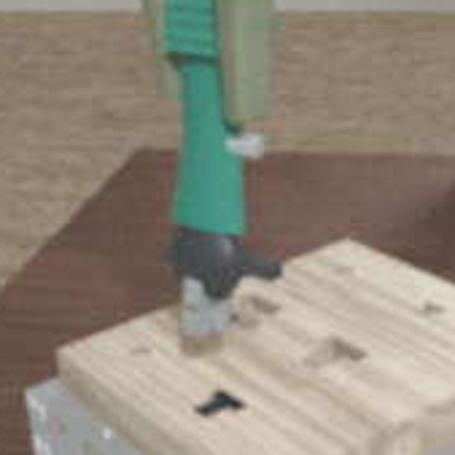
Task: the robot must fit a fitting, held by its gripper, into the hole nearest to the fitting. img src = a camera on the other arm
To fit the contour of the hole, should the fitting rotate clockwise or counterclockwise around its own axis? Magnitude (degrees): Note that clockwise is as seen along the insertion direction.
Hard to tell from this view: probably between 25° clockwise and 4° counterclockwise. I'd look again from closer, or from another side.
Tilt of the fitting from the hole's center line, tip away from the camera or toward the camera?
toward
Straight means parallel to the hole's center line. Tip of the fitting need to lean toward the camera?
No
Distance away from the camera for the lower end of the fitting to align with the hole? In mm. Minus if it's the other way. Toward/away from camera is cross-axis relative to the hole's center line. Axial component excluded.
-3.6
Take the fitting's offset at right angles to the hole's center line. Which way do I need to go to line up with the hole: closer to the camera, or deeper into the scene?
Closer to the camera.
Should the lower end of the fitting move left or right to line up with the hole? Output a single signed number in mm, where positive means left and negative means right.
-1.5
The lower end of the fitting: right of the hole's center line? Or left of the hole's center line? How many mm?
left, 1.5 mm
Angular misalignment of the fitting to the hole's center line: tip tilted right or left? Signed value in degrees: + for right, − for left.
-7
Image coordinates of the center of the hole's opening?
[216, 405]
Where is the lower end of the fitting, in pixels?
[202, 330]
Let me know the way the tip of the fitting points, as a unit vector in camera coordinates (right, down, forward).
[-0.06, 0.97, 0.25]
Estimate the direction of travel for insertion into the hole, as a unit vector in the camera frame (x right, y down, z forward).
[0.04, 0.93, 0.37]
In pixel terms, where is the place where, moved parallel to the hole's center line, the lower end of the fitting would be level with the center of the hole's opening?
[207, 395]
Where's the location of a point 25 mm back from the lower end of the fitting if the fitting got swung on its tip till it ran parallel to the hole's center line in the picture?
[191, 200]
